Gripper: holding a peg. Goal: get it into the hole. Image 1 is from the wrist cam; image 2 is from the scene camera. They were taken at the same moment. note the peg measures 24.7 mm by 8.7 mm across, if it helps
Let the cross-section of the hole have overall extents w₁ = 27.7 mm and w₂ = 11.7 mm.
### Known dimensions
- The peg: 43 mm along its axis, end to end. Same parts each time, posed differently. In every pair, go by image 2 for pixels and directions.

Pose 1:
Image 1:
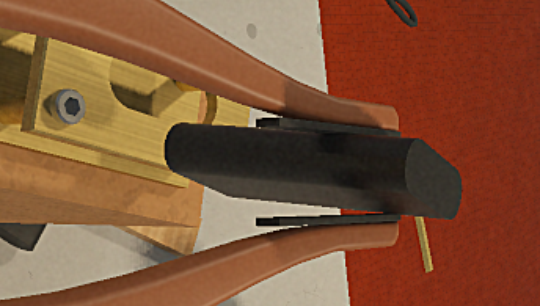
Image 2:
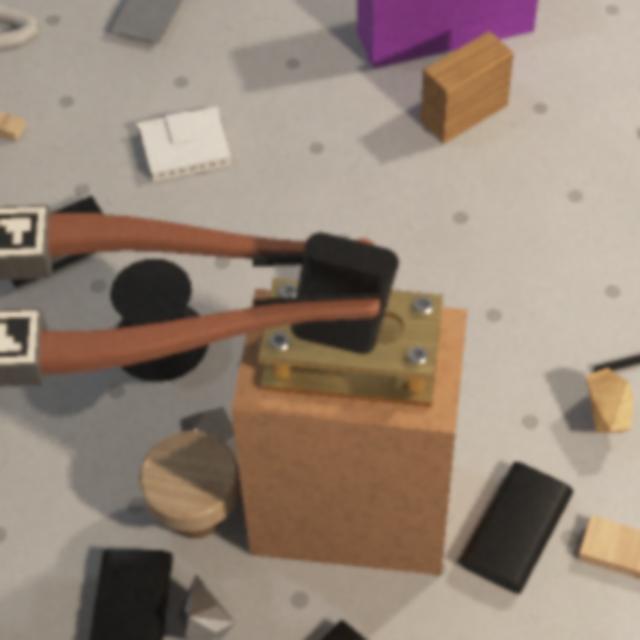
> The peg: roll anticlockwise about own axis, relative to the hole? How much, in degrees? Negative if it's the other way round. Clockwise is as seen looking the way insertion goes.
-5
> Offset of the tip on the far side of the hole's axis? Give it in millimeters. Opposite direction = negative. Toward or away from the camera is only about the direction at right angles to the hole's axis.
-15
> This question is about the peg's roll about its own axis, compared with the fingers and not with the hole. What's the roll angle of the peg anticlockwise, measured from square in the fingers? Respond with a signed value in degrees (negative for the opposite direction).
-14
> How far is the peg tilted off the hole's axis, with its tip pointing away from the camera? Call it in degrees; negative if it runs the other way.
5

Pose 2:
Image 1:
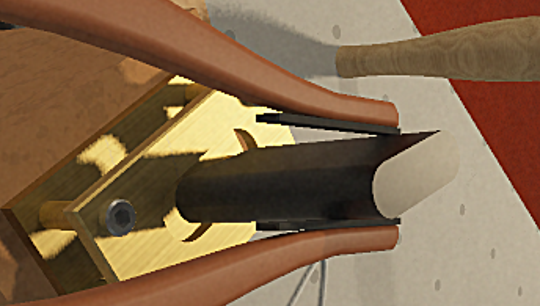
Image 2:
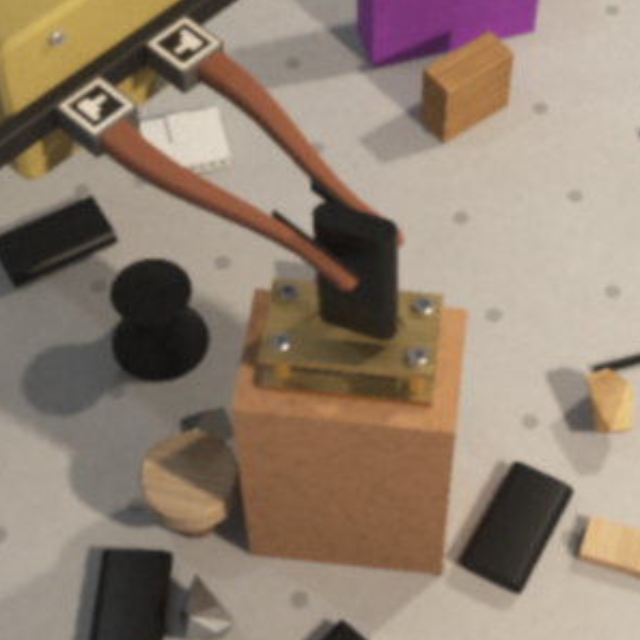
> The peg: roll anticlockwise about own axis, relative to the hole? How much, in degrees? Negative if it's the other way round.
-16
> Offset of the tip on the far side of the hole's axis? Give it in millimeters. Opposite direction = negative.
0
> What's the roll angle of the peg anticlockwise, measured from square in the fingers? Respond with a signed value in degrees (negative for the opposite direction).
20
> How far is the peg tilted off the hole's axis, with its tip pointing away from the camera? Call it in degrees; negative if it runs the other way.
-5
